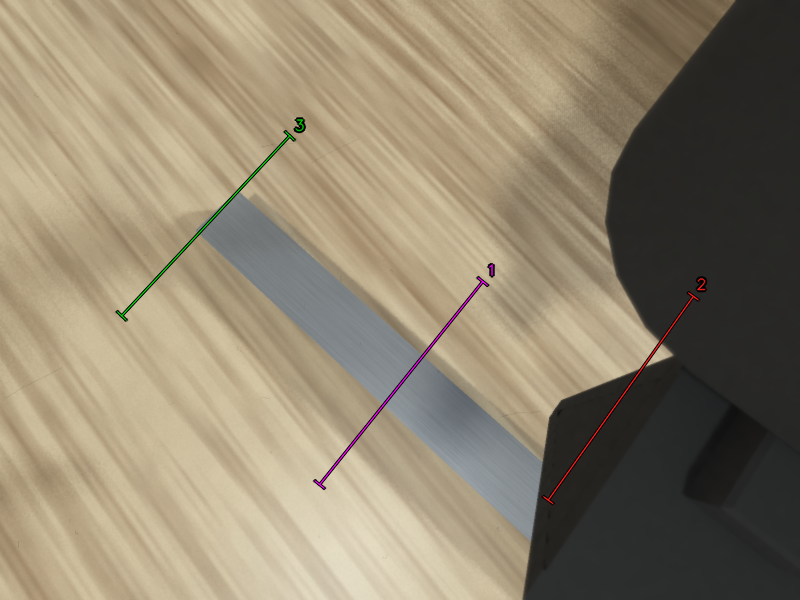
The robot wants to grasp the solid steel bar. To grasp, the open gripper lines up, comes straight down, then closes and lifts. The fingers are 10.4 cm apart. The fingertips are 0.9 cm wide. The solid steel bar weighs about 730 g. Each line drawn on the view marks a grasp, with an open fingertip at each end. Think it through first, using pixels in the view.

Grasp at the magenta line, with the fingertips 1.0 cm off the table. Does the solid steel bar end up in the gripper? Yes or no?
Open fingertips: (319, 484) and (482, 281)
Way in: clear.
The fingers overlap it by 0.8 cm from their tips.
Width at the pads: 2.4 cm
Once gripped, the pads press on it head-on.
Weight: about 730 g
Center of mass: (406, 384), 0.2 cm horizontally from the middle of where it's gripped
The pads can hold that.
Answer: Yes
